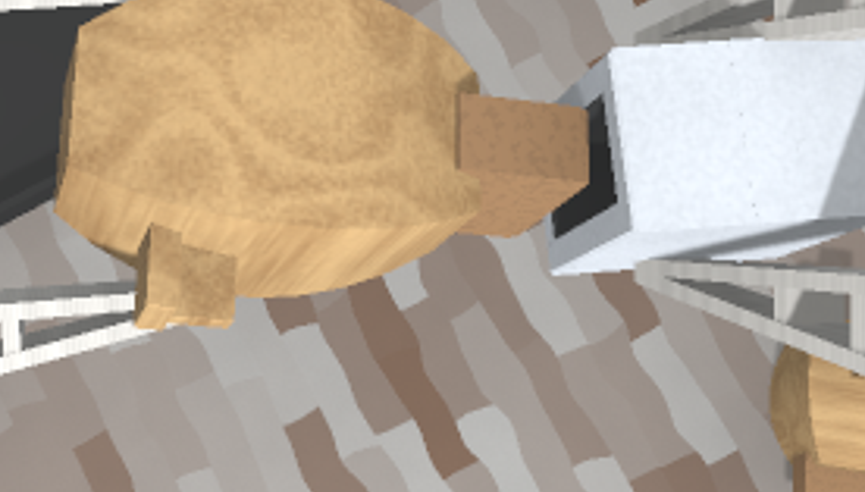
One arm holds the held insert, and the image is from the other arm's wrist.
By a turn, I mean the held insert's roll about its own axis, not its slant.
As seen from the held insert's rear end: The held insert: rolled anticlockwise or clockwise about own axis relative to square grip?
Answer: Anticlockwise
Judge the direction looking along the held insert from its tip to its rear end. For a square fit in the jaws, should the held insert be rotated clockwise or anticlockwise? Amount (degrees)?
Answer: Anticlockwise, 26°
